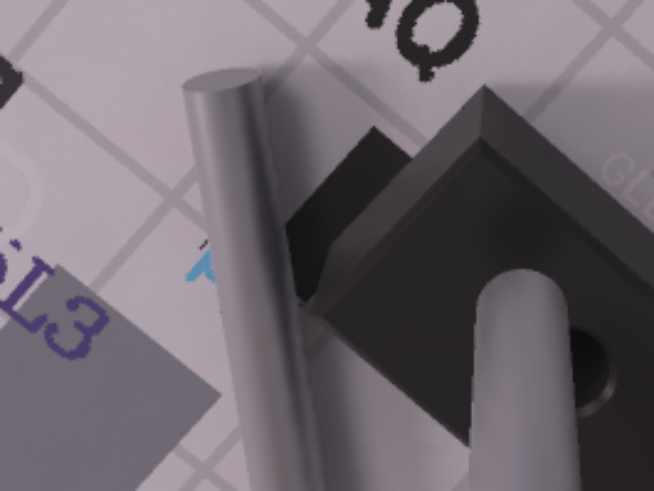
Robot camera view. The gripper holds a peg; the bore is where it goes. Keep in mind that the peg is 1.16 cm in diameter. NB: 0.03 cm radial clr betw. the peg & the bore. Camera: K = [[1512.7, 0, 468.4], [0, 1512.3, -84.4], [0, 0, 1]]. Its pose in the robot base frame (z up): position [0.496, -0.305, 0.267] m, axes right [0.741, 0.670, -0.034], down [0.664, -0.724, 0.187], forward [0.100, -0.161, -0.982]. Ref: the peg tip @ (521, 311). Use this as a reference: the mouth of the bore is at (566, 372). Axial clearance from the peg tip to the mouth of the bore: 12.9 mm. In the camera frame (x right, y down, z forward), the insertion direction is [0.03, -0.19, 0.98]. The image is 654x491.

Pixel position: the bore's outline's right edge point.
(610, 371)

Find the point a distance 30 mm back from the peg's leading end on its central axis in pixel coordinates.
(523, 441)

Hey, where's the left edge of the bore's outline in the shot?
(522, 373)

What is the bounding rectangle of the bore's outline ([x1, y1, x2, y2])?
[522, 331, 610, 413]

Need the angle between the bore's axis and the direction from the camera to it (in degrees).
28°

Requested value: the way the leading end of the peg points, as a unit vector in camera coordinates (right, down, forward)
[0.03, -0.21, 0.98]

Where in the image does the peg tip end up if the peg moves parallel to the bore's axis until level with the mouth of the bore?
(521, 269)

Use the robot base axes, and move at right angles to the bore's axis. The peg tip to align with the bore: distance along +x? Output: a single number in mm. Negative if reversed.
14.7

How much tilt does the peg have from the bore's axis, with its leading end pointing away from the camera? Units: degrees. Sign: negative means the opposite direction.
-1

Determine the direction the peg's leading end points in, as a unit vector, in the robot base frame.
[-0.02, 0.01, -1.00]

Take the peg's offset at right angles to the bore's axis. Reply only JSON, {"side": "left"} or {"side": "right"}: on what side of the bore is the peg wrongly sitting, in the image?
{"side": "left"}

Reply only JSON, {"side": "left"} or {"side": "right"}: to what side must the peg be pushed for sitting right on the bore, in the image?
{"side": "right"}

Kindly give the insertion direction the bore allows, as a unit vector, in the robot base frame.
[0.00, 0.00, -1.00]

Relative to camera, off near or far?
Near

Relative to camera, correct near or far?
Far

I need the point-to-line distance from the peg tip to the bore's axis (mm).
16.2 mm
